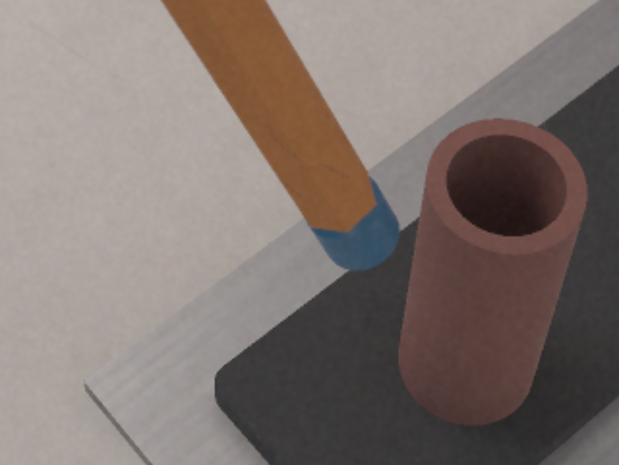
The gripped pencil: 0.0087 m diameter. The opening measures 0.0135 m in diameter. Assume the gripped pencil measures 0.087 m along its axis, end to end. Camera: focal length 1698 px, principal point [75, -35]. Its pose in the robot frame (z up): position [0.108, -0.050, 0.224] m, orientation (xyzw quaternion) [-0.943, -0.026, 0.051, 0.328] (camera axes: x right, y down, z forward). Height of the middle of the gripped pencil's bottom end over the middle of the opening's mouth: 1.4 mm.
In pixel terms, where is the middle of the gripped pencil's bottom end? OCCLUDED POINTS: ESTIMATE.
[364, 240]
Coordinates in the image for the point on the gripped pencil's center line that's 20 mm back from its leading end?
[303, 142]
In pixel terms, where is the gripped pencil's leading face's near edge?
[360, 266]
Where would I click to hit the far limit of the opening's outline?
[513, 135]
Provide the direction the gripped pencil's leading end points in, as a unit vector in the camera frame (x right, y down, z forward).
[0.43, 0.61, 0.66]
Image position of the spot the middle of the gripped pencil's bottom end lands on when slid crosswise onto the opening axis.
[507, 178]
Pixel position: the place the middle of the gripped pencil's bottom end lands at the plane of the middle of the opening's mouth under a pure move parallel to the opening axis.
[364, 246]
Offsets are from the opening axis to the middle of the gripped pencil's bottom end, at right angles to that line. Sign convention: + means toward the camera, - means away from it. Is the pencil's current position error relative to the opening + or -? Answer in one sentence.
The error is +.
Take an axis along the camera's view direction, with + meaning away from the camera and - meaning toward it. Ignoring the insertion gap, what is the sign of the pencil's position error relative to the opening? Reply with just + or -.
-
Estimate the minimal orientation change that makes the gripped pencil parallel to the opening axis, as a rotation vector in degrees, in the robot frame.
[2, 21, 0]
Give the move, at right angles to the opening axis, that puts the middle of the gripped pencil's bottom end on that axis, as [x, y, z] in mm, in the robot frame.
[16.2, 8.6, 0.0]
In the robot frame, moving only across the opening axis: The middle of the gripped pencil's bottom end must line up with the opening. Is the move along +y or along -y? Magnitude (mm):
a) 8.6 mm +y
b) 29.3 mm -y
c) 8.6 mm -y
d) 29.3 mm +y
a
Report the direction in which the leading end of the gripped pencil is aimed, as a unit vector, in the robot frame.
[0.36, -0.04, -0.93]
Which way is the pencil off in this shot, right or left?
It's off to the left.
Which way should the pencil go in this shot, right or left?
It should go right.
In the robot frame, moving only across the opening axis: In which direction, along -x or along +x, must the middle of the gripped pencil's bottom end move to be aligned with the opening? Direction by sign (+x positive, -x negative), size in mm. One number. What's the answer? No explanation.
16.2
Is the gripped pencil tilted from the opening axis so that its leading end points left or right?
Right
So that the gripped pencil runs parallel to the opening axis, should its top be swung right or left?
Right
